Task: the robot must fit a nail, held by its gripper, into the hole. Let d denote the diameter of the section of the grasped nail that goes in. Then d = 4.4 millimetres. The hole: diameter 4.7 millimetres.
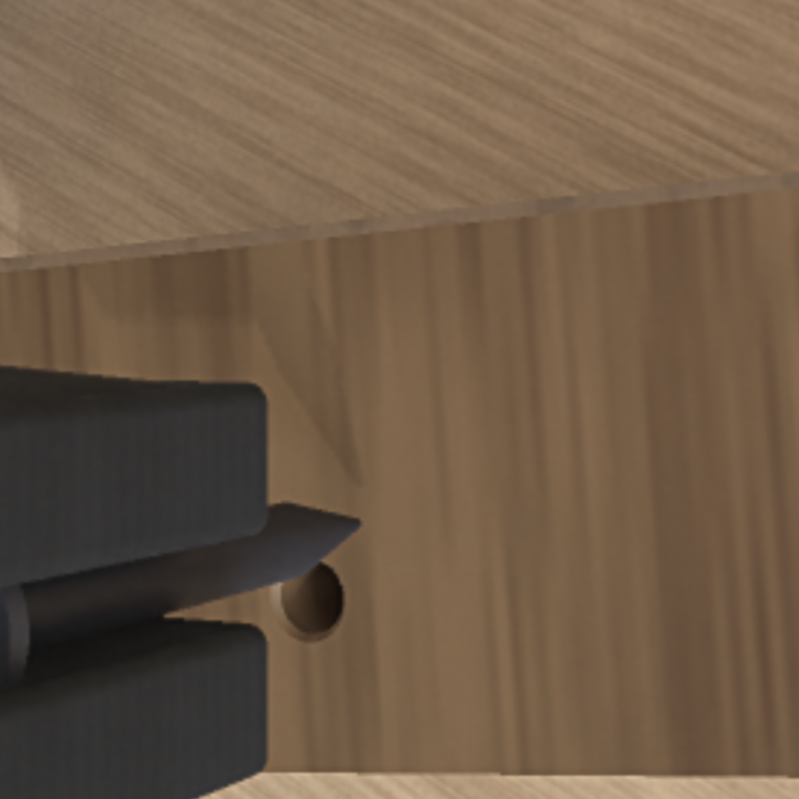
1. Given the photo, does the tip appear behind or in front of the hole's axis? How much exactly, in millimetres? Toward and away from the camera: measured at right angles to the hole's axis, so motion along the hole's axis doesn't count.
in front, 6 mm
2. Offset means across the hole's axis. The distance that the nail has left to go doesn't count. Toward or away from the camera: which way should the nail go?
Away from the camera
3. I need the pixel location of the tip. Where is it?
[356, 523]
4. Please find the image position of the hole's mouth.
[307, 597]
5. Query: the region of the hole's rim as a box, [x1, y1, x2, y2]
[276, 560, 339, 635]
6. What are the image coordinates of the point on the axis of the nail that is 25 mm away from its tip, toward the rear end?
[35, 602]
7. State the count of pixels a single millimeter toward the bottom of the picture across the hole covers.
16.2
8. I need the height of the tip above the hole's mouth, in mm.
2 mm
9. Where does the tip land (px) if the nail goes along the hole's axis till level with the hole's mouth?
[375, 519]
